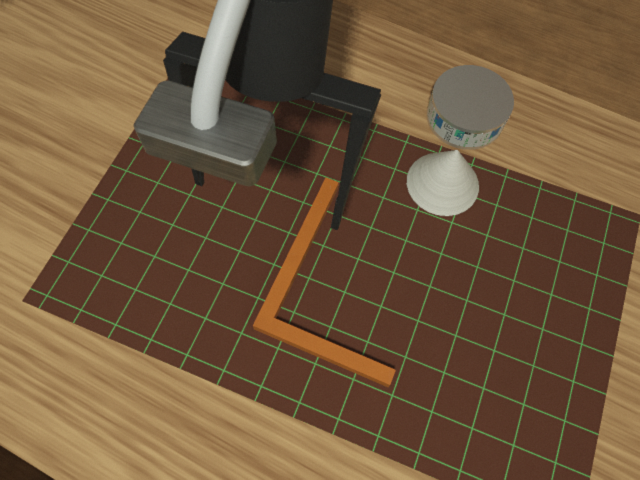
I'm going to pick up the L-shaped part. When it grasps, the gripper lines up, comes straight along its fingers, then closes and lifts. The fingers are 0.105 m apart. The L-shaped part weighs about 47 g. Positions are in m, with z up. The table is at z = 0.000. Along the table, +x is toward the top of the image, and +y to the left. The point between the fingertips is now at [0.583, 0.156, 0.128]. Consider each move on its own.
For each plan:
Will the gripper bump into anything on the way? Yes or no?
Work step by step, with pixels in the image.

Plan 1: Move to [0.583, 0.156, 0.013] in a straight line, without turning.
Path of the gripper's tip: [266, 205] to [274, 261]
Height above the table: 0.128 m to 0.013 m
Nothing is in the way.
Answer: No

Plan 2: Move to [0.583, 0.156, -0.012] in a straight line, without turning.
Path of the gripper's tip: [266, 205] to [275, 270]
Height above the table: 0.128 m to -0.012 m
After 0.128 m, a finger hits the table at [327, 282].
Answer: Yes

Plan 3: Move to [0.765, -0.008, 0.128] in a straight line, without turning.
Path of the gripper's tip: [266, 205] to [456, 27]
Height above the table: 0.128 m to 0.128 m
Nothing is in the way.
Answer: No
